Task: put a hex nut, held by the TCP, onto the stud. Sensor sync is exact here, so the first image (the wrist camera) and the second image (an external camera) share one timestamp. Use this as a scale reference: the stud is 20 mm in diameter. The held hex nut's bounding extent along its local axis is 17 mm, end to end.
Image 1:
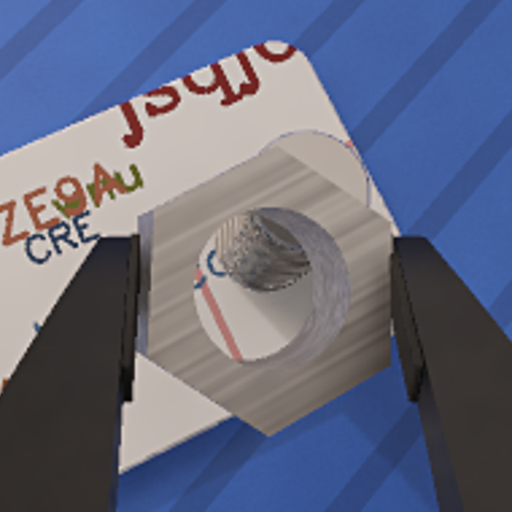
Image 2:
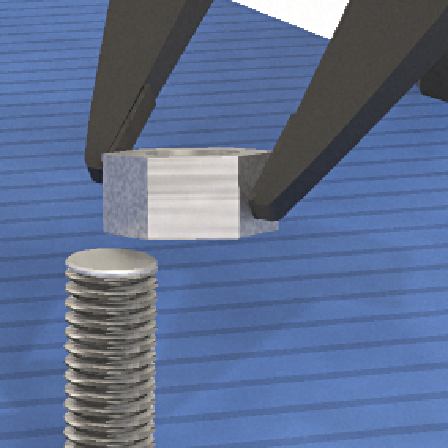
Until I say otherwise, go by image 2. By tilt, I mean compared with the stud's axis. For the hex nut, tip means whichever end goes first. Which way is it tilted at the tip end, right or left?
right
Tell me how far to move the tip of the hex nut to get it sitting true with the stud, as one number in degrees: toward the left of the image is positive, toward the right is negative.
2°
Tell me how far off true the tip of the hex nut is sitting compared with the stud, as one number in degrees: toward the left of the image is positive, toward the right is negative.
-2°
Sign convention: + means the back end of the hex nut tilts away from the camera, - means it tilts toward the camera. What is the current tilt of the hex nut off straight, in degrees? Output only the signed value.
+9
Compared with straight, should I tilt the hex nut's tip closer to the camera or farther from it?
Farther from the camera.
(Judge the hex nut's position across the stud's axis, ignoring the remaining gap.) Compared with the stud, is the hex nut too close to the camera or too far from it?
Too far
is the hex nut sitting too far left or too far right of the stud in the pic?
too far right
